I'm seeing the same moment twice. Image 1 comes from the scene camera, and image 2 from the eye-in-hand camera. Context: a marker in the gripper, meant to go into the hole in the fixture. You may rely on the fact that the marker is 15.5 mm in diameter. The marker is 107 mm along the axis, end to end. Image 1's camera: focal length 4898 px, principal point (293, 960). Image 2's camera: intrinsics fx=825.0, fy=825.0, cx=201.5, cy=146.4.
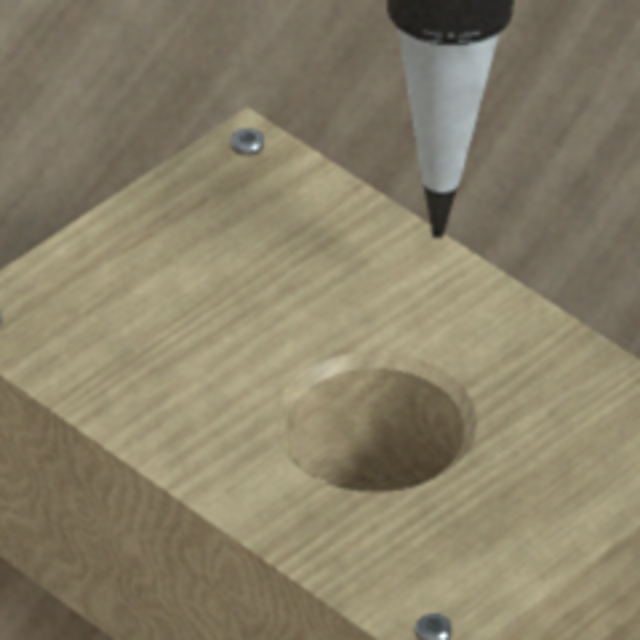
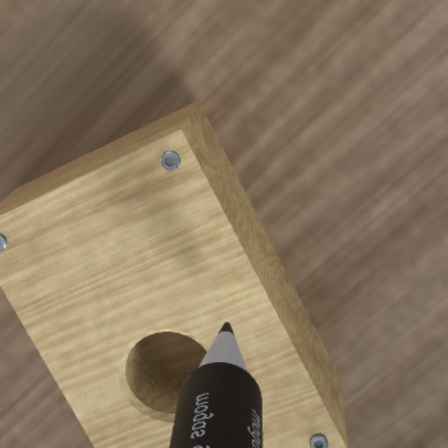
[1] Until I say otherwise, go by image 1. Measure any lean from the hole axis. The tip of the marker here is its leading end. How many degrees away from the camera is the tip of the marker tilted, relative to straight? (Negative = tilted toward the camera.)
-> -4°
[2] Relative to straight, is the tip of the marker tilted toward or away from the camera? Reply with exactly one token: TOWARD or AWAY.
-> TOWARD
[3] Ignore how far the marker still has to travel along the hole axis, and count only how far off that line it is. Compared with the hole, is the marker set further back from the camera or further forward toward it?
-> Further back
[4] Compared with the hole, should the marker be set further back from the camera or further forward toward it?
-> Further forward
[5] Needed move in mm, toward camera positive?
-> 23.5 mm
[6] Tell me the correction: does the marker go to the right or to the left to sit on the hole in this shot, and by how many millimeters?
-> To the left, 7.6 millimeters
